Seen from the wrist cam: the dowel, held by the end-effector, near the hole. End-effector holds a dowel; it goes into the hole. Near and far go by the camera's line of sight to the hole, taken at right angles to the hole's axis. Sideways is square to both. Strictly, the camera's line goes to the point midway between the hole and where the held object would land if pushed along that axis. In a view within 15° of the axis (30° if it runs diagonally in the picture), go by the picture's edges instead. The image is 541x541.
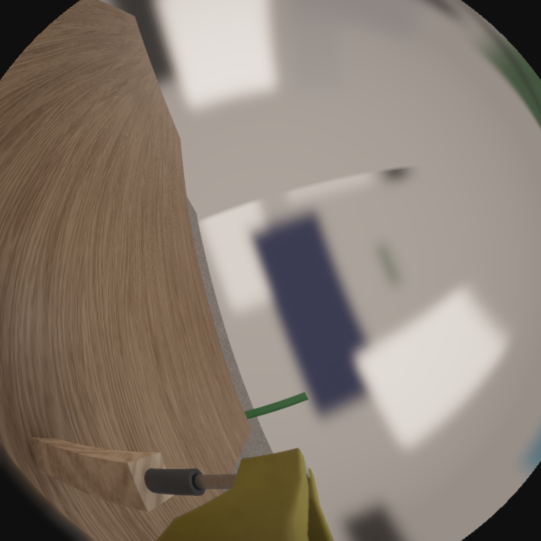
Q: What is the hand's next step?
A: Tilt the dowel's back end 4 degrees up in the image and 3 degrees farther from the camera, pivoting on its tip. Shift the dowel 1 mm closer to the camera. Then guide it straight in.
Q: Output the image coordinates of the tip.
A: (199, 481)
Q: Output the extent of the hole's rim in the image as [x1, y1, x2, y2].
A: [192, 474, 202, 489]
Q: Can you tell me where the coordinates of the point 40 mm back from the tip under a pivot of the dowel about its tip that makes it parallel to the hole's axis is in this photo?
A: (285, 468)
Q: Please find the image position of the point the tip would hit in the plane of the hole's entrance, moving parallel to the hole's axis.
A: (198, 481)
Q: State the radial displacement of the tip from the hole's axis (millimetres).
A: 1 mm
